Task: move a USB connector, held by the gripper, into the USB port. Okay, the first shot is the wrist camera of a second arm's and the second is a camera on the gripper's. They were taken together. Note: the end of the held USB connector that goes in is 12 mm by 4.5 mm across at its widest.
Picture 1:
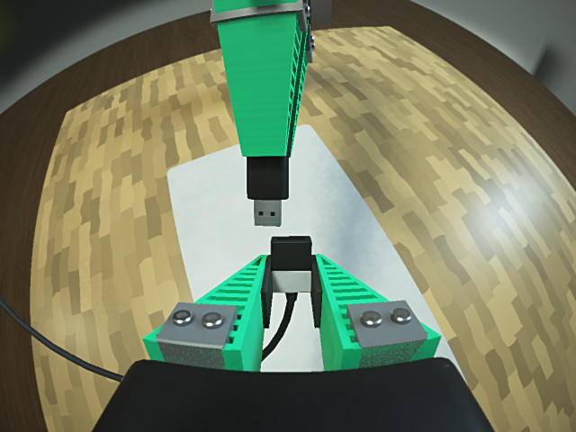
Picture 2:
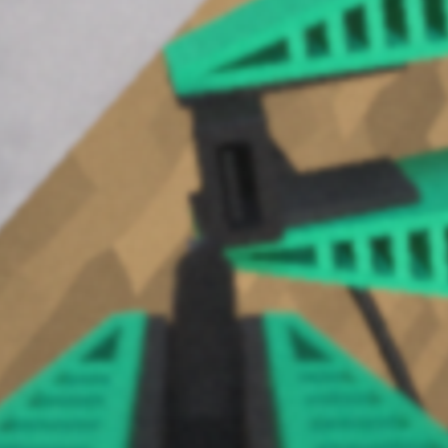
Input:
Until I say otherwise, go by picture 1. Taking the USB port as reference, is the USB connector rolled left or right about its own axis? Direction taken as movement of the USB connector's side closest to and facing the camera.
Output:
Left
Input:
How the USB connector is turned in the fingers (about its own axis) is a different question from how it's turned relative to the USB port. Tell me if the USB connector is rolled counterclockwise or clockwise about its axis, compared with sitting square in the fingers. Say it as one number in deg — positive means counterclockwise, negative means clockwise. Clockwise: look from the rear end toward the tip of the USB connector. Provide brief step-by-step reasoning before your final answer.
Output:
Across its tip, its midline runs from (255, 224) to (281, 225)
Square in the fingers, that would run from (255, 224) to (281, 225)
So it's rolled about 0°
Answer: 0
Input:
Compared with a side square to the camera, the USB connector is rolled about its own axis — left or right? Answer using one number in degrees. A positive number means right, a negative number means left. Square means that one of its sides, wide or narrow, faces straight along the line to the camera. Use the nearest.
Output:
-13
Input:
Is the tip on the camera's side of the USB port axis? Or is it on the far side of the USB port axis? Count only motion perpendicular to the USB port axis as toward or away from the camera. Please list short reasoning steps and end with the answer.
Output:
Picture 1: tip at (268, 225), USB port at (291, 238)
Picture 2: tip at (204, 280), USB port at (239, 186)
Let g be the gap along the axis, d the offset away from picture 1's camera, and s the offset to the right in picture 1
s ≈ -10.1 mm
In picture 1 it looks 6.1 mm out along the axis: 0.96 g + 0.27 d + 0.01 s = 6.1
In picture 2 it looks -6.3 mm across the axis (right is positive): -1.0 d - 0.04 s = -6.3
Solving: g = 4.6 mm, d = 6.7 mm
Answer: Far side
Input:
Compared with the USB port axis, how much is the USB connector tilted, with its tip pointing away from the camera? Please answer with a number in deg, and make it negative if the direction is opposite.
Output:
-1
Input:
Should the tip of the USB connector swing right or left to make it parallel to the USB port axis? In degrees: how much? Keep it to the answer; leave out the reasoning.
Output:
1° right
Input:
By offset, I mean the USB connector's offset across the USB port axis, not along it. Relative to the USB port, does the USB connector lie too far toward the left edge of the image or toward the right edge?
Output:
It lies too far toward the left edge.
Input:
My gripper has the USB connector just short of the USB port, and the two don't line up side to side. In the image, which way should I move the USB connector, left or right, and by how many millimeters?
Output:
Right, 10.1 mm
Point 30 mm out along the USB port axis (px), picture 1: (290, 168)
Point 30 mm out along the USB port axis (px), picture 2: (253, 276)
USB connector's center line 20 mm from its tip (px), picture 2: (205, 347)
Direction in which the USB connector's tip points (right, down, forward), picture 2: [0.03, -0.29, 0.96]
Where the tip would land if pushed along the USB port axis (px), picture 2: (204, 266)
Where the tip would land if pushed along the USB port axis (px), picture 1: (268, 235)
